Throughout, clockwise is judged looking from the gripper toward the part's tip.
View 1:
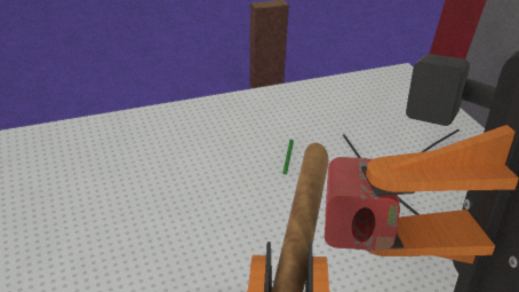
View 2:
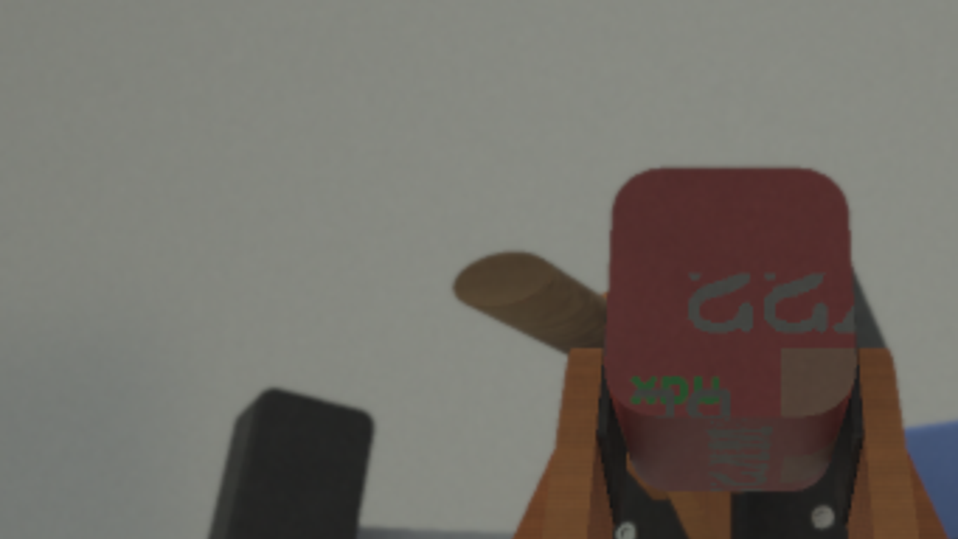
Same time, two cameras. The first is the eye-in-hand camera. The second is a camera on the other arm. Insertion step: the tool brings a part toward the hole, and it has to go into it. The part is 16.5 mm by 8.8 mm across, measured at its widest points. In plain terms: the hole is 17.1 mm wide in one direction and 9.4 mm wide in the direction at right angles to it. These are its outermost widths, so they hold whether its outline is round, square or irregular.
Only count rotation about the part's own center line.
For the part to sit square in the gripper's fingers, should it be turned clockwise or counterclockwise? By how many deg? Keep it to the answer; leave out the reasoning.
clockwise, 2 degrees
